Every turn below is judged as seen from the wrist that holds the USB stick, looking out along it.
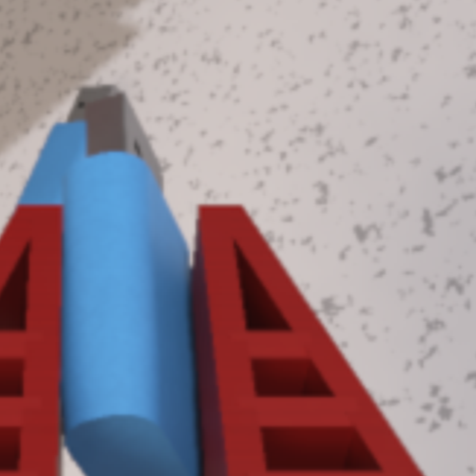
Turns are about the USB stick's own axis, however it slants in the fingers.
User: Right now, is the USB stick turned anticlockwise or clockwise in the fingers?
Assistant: Anticlockwise

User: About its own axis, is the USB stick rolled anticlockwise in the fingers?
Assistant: Yes

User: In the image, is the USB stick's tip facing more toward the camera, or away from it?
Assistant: Away
